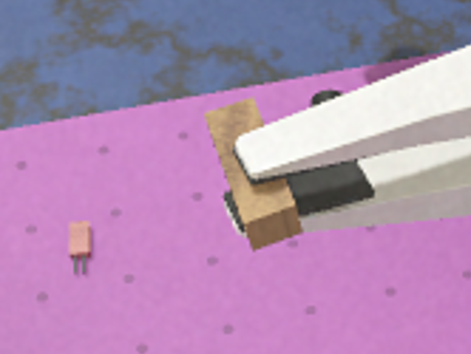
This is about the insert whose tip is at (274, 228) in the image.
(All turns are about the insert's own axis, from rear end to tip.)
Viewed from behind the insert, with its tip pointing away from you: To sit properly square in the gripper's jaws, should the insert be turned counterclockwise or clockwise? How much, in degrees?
counterclockwise, 19 deg

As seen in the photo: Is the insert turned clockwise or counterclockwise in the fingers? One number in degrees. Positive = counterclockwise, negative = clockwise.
+19

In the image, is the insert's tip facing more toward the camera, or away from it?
toward
